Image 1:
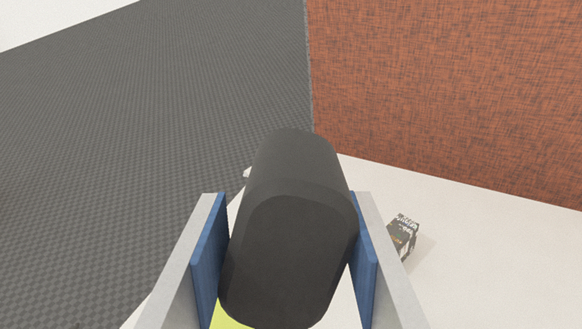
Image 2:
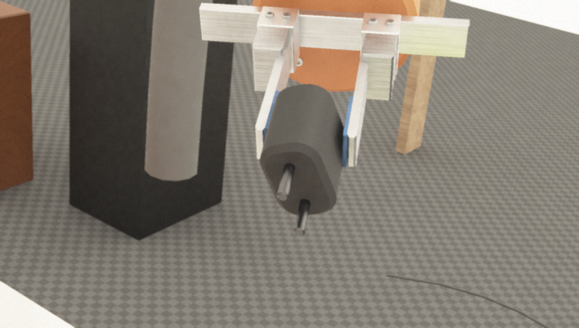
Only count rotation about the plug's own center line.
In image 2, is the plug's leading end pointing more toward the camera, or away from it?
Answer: Toward
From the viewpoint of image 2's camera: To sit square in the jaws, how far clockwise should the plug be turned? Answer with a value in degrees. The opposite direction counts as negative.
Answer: +17
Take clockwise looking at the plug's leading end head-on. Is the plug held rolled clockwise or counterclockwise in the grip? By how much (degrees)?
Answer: Counterclockwise, 17°
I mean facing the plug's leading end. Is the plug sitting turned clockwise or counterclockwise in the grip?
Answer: Counterclockwise
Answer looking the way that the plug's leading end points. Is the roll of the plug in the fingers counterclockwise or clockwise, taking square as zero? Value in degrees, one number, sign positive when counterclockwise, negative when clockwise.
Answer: -17
